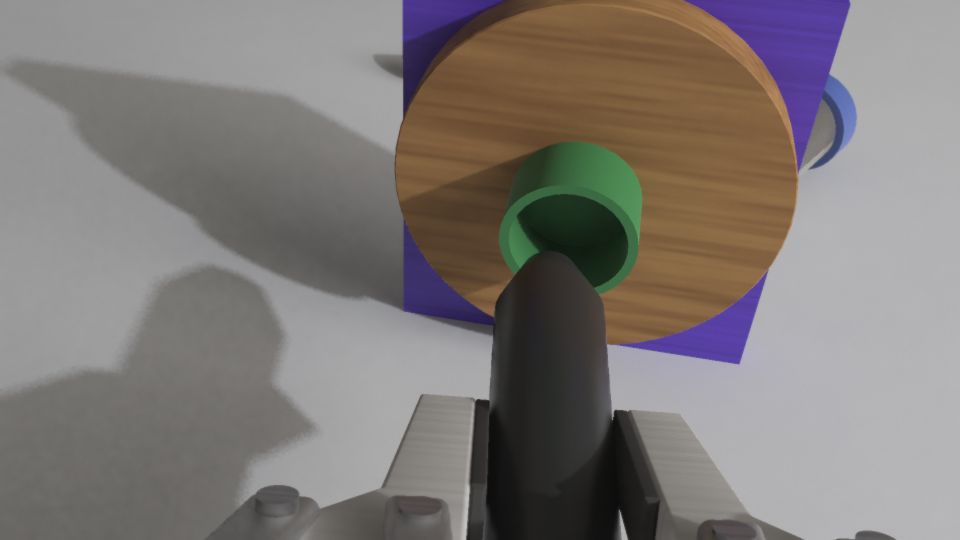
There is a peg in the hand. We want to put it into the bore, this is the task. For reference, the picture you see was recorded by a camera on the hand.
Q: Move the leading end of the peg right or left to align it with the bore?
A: Right

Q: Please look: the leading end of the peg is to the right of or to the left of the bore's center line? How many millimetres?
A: 2.5 mm left

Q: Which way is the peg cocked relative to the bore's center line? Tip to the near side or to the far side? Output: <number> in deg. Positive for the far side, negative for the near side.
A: -1

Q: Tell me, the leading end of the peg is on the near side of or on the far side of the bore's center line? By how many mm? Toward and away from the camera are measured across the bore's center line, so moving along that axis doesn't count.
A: 3.3 mm to the near side

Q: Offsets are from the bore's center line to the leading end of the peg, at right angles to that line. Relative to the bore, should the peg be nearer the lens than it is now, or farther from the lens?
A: Farther
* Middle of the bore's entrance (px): (567, 244)
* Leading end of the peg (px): (548, 272)
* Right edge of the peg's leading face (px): (575, 274)
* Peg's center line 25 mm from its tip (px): (549, 371)
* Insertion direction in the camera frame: [0.18, -0.61, 0.77]
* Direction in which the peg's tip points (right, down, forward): [0.05, -0.63, 0.77]
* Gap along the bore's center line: 13.7 mm
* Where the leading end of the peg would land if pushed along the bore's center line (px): (557, 228)
